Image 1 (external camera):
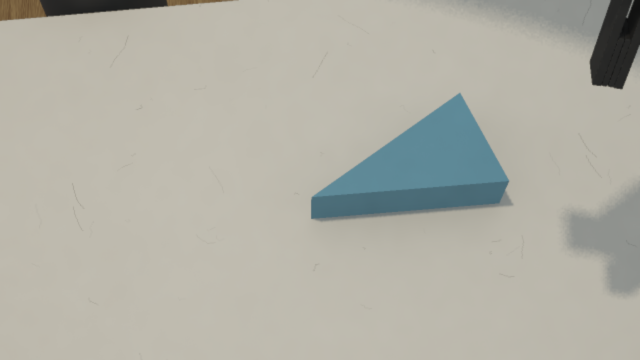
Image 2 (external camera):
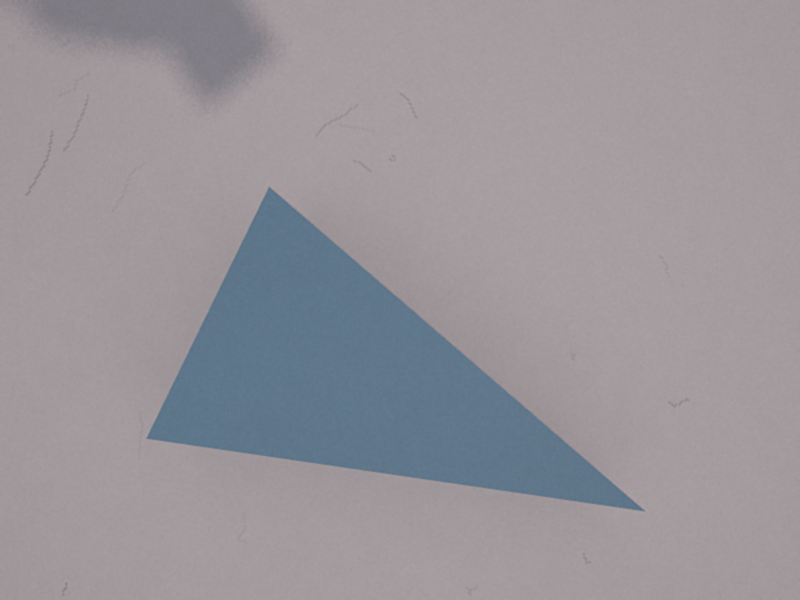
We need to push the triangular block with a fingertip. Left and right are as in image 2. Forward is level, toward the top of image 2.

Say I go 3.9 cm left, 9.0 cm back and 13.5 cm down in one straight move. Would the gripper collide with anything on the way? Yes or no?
No
